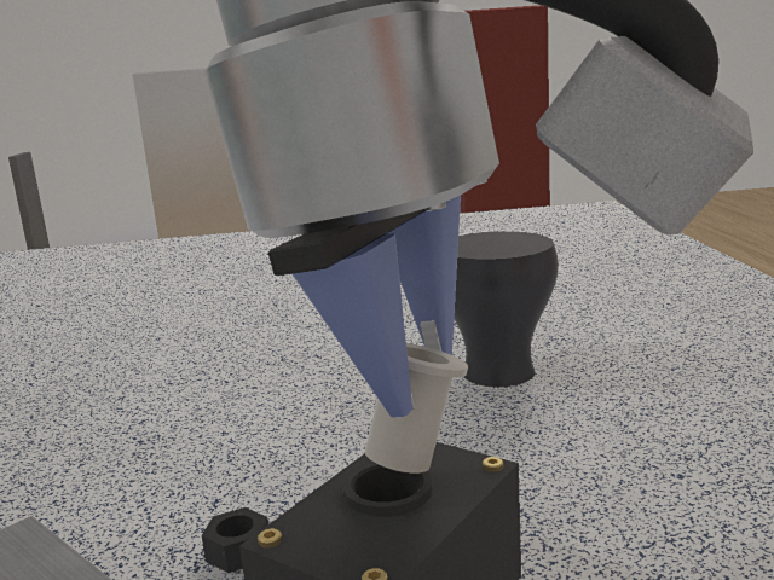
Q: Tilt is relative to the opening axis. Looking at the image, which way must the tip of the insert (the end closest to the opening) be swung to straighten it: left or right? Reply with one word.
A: right
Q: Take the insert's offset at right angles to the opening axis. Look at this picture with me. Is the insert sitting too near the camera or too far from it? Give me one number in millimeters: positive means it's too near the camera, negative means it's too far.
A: -1 mm
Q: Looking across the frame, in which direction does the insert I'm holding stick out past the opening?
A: To the right.
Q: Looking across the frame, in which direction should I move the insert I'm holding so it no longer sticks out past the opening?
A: To the left.
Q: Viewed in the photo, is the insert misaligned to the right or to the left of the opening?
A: Right
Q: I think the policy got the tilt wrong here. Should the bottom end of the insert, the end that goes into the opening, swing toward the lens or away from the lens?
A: away
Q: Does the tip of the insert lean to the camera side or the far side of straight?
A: It leans to the camera side, by 9°.
